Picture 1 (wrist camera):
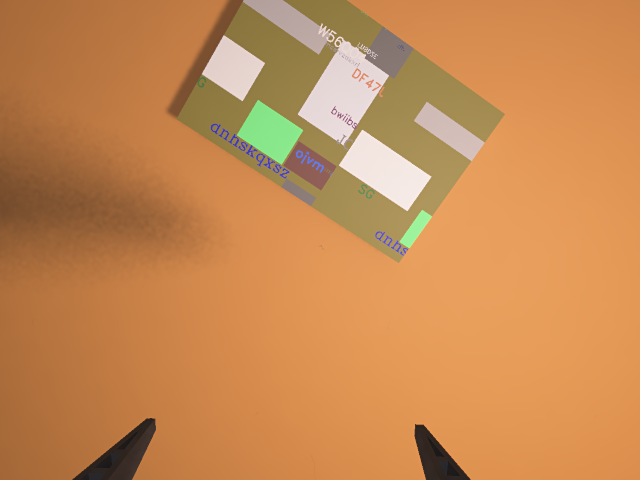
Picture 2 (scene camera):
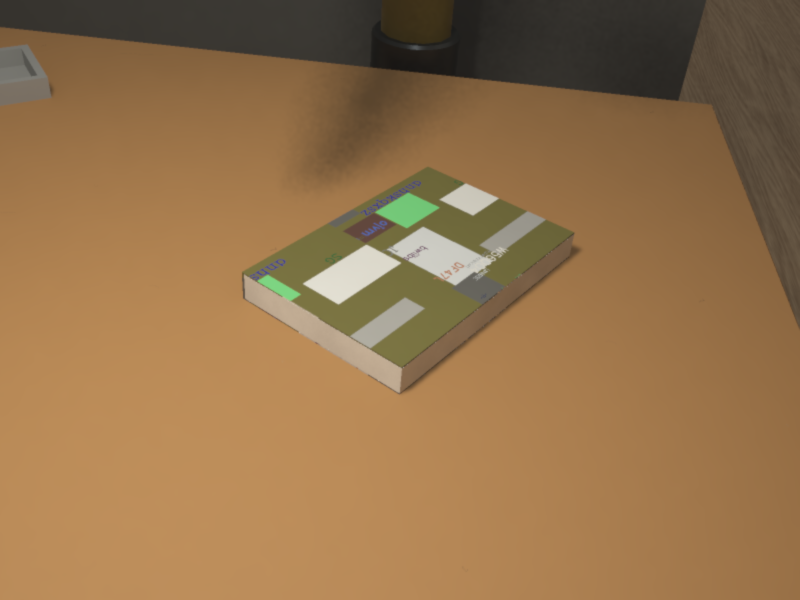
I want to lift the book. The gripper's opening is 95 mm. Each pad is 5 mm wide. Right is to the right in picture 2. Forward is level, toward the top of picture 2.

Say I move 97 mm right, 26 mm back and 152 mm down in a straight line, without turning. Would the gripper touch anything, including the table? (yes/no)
no
